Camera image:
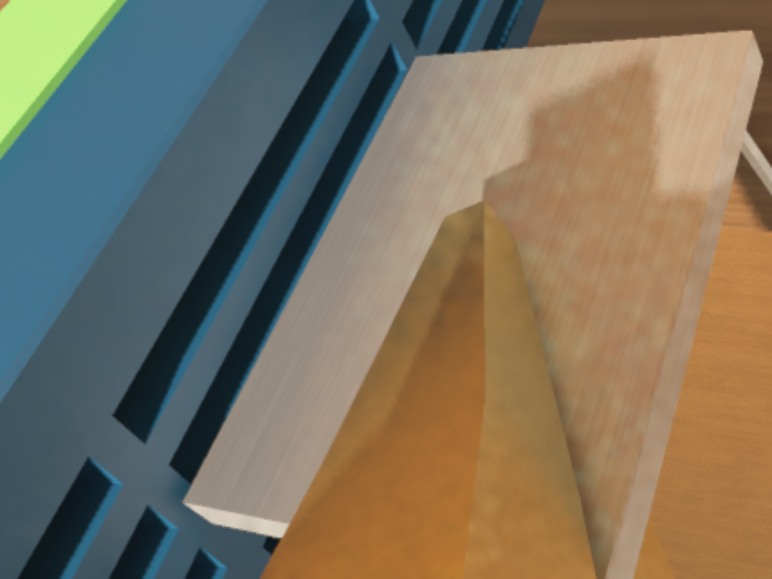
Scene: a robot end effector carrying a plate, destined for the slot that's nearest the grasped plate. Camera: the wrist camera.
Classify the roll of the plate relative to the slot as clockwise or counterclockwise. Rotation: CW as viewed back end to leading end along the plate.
Counterclockwise

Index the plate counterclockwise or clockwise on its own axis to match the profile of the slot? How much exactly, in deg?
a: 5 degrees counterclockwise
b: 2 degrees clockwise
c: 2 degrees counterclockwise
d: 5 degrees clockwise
b

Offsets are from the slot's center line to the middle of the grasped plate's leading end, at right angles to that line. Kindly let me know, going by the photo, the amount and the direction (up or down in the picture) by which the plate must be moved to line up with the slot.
Up, 3 mm

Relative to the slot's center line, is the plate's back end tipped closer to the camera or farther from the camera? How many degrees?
Closer, 5 degrees

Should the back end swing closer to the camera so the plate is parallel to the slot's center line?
No

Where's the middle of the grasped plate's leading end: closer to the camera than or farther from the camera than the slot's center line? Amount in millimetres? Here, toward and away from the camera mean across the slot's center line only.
0 mm

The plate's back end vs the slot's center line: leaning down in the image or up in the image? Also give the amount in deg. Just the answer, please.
0 degrees
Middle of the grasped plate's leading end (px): [326, 258]
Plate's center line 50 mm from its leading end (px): [691, 272]
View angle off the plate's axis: 49 degrees
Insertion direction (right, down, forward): [-0.92, 0.02, 0.40]
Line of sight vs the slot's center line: 54 degrees
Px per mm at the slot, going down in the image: 7.6
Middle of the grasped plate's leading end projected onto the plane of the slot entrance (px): [305, 258]
